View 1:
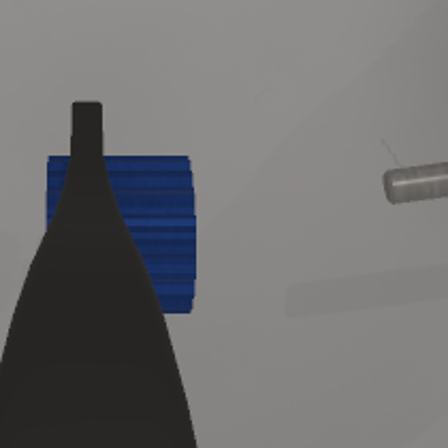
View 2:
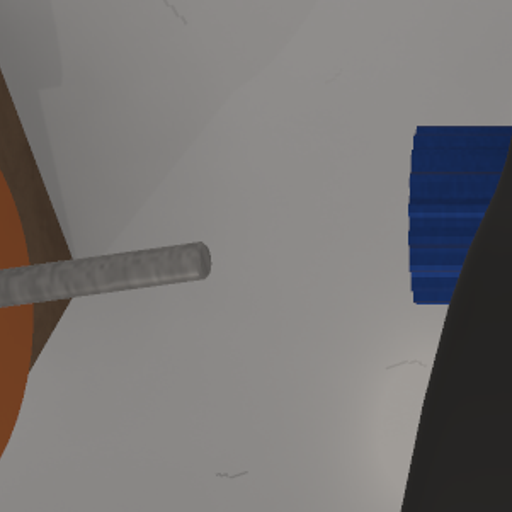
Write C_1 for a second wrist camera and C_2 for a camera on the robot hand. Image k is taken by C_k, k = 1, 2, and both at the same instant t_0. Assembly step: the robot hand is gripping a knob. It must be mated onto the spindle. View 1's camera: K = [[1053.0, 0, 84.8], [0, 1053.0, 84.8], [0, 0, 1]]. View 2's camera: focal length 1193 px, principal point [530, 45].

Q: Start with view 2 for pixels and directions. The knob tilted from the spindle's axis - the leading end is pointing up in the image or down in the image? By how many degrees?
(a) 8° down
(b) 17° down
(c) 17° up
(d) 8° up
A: d
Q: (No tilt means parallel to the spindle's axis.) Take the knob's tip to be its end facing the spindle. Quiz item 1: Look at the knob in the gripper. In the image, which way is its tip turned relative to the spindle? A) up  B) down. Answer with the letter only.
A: A
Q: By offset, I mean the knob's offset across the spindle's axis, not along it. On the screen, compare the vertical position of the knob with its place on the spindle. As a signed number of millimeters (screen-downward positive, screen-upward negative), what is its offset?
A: -2.2 mm
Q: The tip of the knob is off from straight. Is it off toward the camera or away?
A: toward
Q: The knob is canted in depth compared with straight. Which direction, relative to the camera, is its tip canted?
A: Toward the camera
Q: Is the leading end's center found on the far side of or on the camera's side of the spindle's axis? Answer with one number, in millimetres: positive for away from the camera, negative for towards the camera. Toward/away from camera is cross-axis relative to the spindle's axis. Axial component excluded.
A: -2.2
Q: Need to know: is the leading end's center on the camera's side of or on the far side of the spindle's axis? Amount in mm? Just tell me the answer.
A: Camera's side, 2.2 mm
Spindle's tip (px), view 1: [386, 187]
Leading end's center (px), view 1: [188, 234]
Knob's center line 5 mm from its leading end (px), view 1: [156, 234]
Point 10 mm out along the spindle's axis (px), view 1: [321, 196]
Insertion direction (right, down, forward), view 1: [0.99, -0.14, -0.07]
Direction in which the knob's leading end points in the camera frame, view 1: [1.00, 0.00, 0.00]
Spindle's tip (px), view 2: [205, 260]
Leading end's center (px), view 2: [417, 214]
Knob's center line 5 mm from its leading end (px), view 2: [453, 214]
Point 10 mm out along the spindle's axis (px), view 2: [275, 250]
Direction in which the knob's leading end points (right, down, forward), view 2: [-1.00, 0.00, 0.00]
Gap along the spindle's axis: 30.8 mm
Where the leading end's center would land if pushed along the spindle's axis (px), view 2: [198, 244]
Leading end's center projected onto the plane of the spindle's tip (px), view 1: [388, 207]
